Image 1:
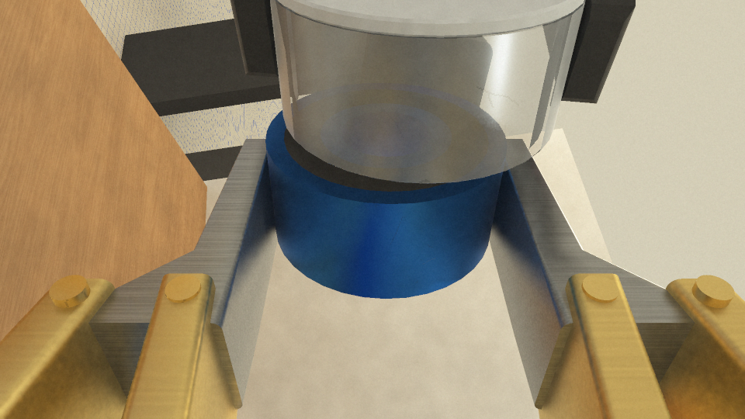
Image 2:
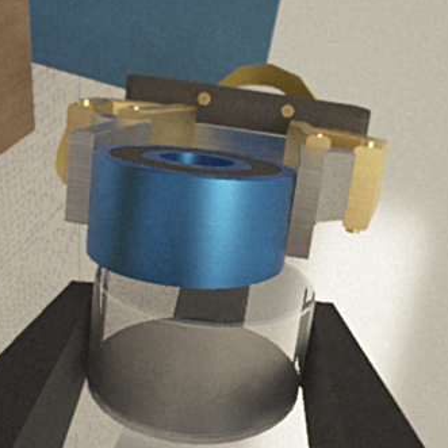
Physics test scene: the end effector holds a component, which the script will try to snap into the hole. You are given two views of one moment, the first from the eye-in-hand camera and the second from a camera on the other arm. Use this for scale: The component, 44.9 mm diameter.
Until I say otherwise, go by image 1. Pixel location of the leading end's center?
(386, 132)

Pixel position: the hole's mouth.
(416, 106)

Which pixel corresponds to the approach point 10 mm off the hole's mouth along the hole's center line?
(414, 152)

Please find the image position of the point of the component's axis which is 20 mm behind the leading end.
(382, 216)

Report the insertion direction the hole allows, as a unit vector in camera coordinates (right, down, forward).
[0.00, -0.78, -0.62]

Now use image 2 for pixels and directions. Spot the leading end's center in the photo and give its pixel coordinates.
(188, 251)

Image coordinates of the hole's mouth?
(208, 275)

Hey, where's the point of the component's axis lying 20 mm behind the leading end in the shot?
(197, 165)

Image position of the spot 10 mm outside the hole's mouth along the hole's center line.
(213, 233)

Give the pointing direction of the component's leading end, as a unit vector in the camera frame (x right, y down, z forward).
[-0.13, 0.98, 0.17]

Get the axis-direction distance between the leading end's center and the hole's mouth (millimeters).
4.3 mm

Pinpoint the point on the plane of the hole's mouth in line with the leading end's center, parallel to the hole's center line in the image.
(185, 268)

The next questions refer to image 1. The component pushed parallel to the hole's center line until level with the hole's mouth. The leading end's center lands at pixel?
(386, 112)

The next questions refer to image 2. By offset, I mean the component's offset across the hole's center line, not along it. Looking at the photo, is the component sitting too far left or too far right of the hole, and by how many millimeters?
Too far left, 5.3 mm

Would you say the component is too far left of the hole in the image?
Yes

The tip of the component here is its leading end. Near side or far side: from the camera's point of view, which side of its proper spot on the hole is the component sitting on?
Far side

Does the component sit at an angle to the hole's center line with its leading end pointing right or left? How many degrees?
Right, 1°

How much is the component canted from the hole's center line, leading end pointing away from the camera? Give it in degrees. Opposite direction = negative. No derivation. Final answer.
-1

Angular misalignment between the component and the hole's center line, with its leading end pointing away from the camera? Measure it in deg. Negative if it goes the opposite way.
-1
